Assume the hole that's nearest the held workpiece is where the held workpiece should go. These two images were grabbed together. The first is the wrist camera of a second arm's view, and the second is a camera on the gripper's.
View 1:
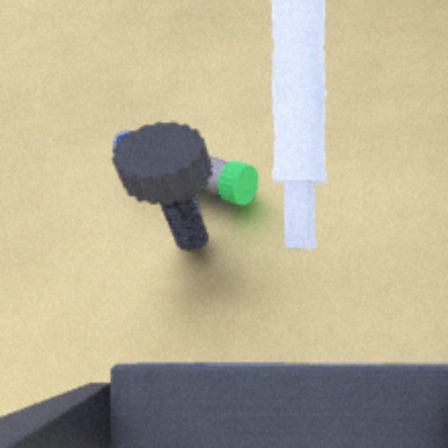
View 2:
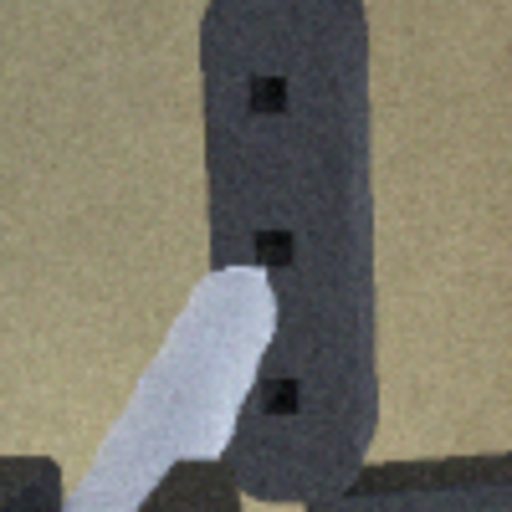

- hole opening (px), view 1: x=295, y=363
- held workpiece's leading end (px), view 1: x=300, y=248
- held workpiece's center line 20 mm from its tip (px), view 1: x=299, y=137
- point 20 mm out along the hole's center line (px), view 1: x=296, y=255
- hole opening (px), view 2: x=274, y=249
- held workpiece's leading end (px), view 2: x=246, y=285
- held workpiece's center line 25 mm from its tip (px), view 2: x=215, y=348
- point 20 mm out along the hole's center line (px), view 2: x=240, y=292
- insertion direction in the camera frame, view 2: [0.01, -0.29, 0.96]
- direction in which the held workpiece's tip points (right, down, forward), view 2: [-0.07, -0.27, 0.96]
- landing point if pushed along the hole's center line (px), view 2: x=282, y=240
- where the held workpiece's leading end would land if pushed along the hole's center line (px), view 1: x=300, y=363

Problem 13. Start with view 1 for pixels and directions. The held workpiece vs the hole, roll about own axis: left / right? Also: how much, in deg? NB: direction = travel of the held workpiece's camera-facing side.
Unclear from this view: somewhere between 32° left and 3° right. I'd look again from closer, or from another side.

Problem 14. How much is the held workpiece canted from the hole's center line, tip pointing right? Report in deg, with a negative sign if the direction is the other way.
0

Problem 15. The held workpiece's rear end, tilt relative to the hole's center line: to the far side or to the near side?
near side

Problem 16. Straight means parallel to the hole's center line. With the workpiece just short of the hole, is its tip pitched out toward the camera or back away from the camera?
Back away from the camera

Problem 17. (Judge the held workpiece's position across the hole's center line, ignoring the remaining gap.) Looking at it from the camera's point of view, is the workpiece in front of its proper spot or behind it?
front

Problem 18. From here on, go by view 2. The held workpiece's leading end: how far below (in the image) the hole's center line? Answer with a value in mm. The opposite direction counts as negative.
-1.1

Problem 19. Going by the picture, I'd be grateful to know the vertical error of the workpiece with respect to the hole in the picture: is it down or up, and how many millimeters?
Up, 1.1 mm
